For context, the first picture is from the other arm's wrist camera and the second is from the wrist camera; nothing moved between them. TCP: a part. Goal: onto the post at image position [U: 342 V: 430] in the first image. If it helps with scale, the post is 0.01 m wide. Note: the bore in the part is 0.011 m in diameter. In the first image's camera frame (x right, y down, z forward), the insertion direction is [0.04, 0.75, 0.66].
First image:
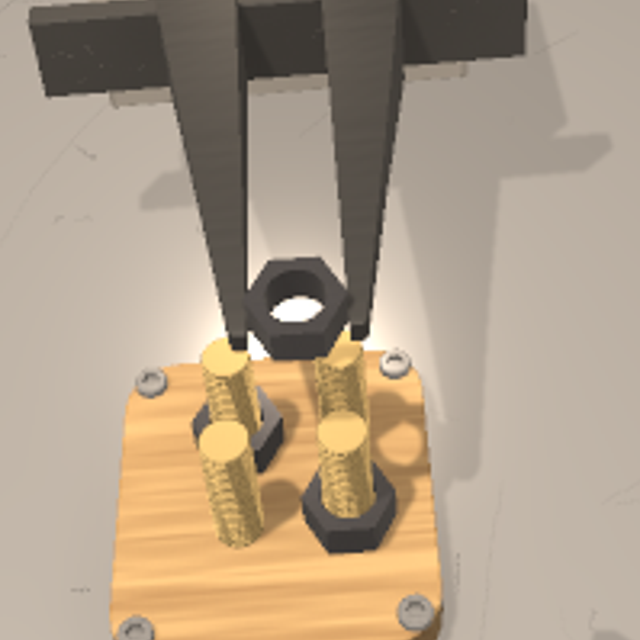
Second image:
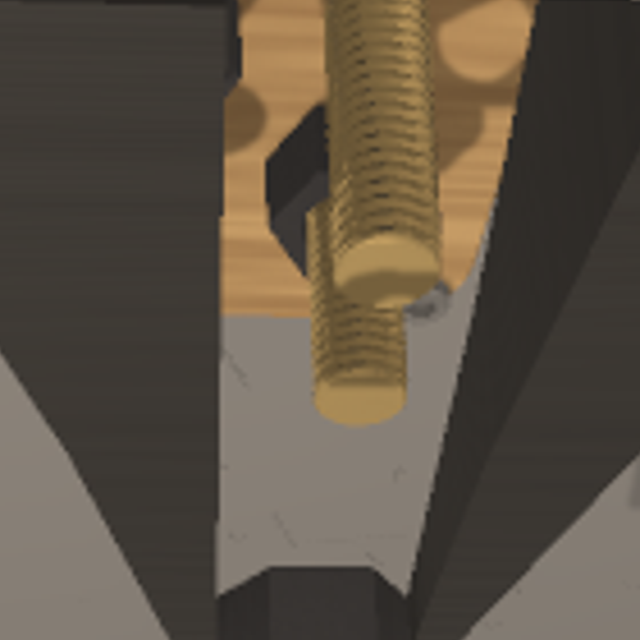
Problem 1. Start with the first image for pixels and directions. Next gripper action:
Tilt the part's rear end 5 deg away from the camera, pivoting on its leading end. Move the part 6 mm right and 6 mm towards the camera. Then guide it straight on.
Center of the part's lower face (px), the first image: (298, 323)
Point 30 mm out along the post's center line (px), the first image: (331, 327)
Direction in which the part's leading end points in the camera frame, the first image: [0.03, 0.69, 0.73]
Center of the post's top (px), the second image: (360, 400)
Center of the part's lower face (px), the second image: (313, 597)
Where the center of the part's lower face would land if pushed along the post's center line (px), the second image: (307, 364)
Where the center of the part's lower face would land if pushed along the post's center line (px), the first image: (309, 406)
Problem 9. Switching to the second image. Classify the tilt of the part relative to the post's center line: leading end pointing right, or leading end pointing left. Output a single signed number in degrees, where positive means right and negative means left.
0
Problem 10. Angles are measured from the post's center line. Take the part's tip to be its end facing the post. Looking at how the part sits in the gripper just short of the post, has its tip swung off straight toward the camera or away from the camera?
Its tip has swung 5° toward the camera.
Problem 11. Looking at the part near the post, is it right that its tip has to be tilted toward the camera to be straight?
No
